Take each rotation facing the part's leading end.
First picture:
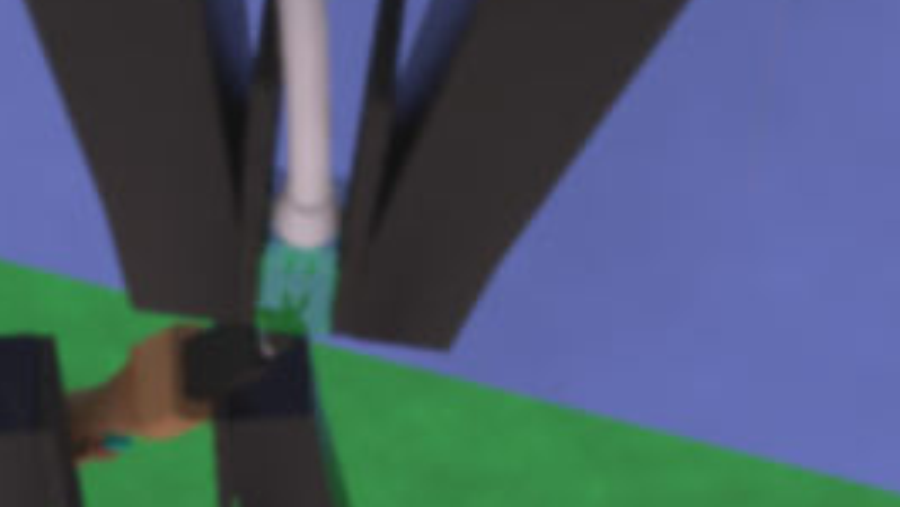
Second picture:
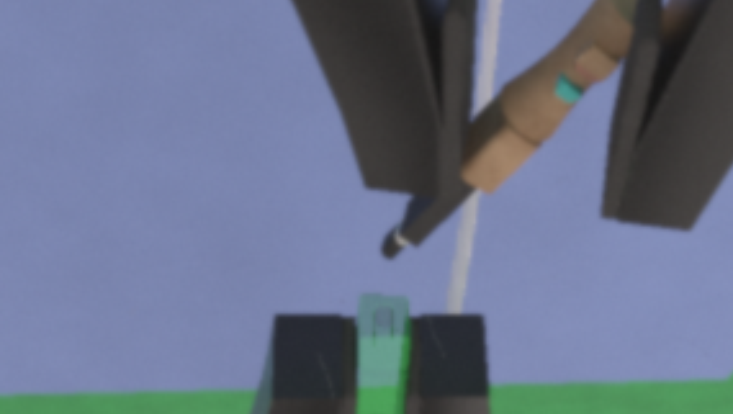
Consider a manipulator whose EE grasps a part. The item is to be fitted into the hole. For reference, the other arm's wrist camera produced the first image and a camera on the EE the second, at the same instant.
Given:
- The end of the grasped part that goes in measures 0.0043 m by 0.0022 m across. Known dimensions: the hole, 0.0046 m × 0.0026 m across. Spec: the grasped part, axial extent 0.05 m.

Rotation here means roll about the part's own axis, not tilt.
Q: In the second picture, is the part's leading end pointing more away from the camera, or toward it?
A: away
